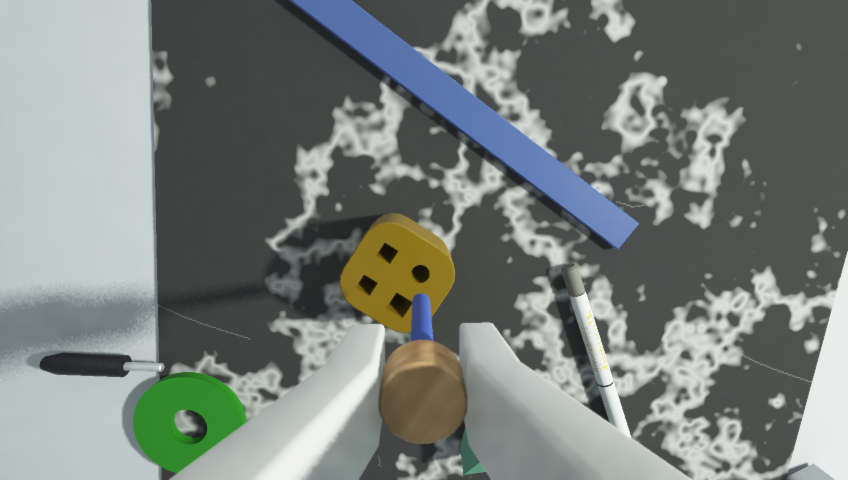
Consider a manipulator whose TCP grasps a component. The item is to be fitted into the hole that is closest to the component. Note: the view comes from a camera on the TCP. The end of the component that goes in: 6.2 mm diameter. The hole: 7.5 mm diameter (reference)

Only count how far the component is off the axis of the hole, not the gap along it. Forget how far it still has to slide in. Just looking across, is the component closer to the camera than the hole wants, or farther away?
farther away
